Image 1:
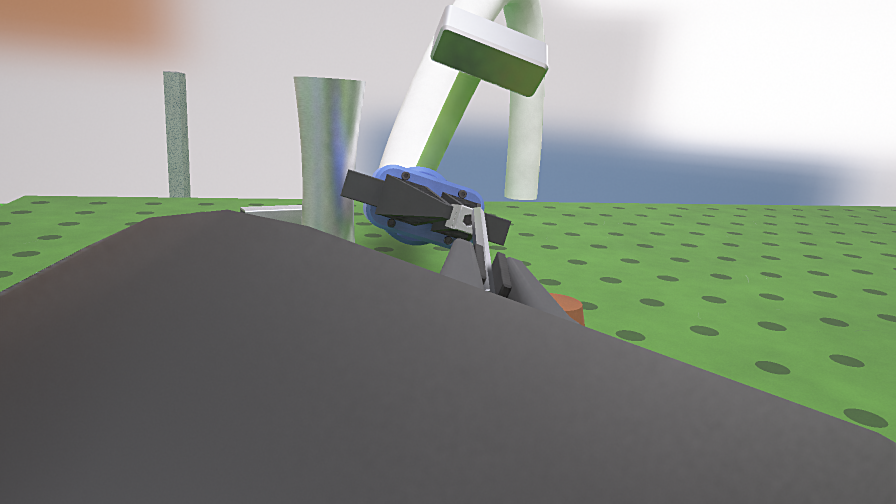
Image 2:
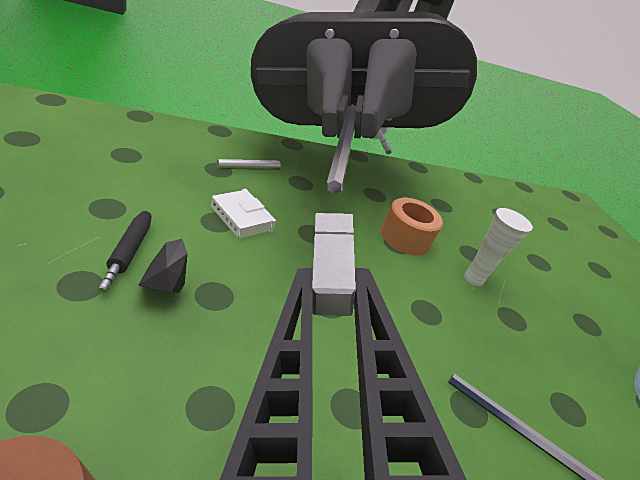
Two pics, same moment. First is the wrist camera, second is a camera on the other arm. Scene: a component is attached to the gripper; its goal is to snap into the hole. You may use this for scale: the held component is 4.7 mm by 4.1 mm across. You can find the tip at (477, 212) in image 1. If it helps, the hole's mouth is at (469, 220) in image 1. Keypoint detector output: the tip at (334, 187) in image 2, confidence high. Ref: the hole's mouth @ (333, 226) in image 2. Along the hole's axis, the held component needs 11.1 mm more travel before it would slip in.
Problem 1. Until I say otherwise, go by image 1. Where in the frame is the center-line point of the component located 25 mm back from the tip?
(479, 232)
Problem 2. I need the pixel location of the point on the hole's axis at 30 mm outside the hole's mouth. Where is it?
(486, 224)
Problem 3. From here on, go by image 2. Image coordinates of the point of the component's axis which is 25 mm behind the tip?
(342, 154)
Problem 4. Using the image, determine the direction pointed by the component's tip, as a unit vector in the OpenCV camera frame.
[-0.12, 0.51, -0.85]
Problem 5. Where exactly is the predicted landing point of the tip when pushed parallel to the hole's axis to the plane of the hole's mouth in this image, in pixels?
(334, 216)
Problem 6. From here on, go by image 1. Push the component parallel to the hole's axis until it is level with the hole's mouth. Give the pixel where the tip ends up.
(471, 211)
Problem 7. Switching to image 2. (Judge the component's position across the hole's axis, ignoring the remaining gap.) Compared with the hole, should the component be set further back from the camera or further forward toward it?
Further back
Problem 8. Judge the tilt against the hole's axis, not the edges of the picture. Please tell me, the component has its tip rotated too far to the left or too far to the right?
Too far to the left.
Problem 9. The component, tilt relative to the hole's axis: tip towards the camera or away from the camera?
towards
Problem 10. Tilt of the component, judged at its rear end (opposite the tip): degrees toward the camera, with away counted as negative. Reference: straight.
-16°
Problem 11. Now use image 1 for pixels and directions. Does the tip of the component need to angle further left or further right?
Further left
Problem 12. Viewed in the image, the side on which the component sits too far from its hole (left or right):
Right
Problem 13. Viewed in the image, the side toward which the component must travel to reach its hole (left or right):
Left
